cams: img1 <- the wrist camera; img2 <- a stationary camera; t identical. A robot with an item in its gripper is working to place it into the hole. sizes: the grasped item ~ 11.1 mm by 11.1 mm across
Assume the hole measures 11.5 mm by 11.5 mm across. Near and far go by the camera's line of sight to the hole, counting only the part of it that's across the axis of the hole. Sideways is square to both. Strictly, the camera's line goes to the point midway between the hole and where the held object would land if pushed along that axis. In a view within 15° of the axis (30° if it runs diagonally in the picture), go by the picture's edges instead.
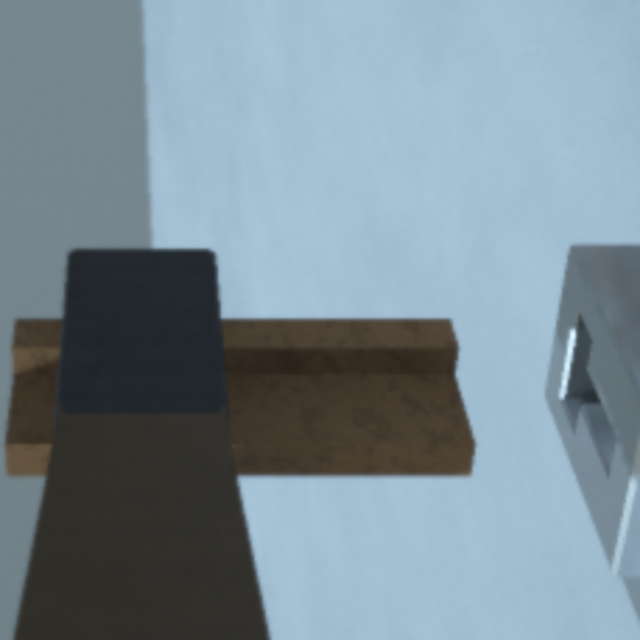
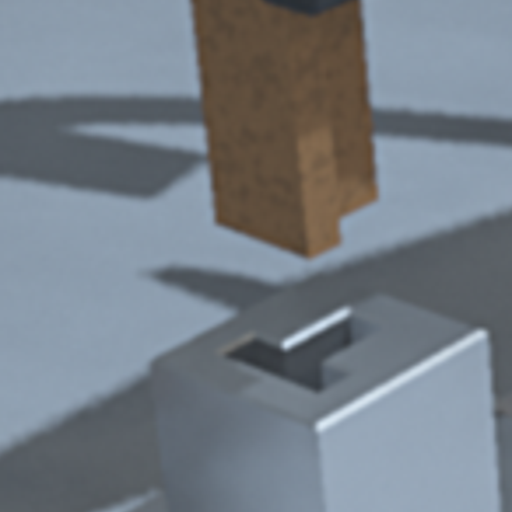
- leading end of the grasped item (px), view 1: (458, 408)
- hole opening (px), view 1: (588, 402)
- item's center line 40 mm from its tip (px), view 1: (35, 408)
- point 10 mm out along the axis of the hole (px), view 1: (482, 402)
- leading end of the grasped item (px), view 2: (312, 217)
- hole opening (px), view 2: (318, 343)
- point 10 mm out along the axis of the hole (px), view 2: (308, 235)
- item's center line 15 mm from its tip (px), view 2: (296, 47)
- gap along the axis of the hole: 1.2 cm
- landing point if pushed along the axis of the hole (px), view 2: (325, 348)
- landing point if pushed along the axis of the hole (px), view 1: (586, 408)
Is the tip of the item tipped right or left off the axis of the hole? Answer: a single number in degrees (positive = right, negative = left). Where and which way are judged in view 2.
0
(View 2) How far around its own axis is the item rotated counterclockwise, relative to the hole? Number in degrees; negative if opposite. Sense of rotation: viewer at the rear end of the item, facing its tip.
-1
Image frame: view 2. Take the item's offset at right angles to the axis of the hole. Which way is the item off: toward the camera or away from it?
Toward the camera, 1 mm.
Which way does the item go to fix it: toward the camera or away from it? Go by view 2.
Away from the camera, 1 mm.
